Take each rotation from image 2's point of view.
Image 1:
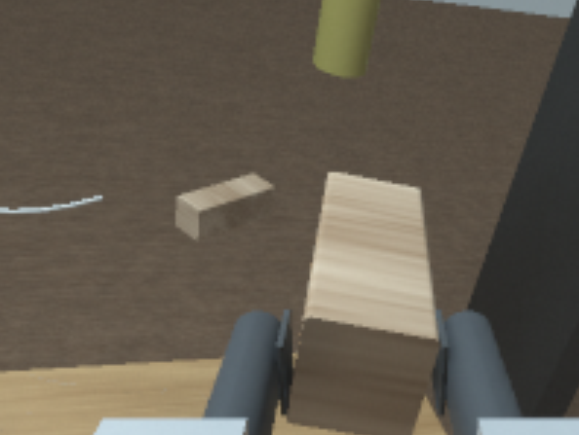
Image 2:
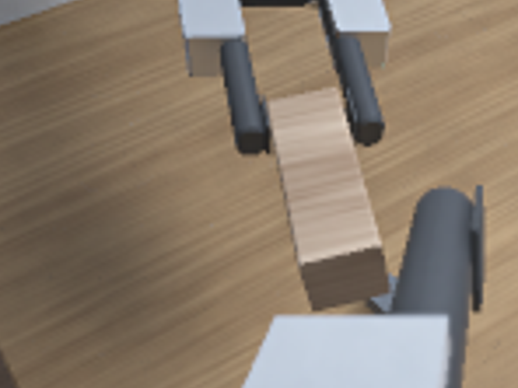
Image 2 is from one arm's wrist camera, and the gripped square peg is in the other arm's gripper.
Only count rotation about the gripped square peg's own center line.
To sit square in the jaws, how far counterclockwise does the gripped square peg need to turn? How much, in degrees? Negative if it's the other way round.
-11.2
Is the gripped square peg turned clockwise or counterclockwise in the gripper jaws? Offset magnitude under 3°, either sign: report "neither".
Counterclockwise
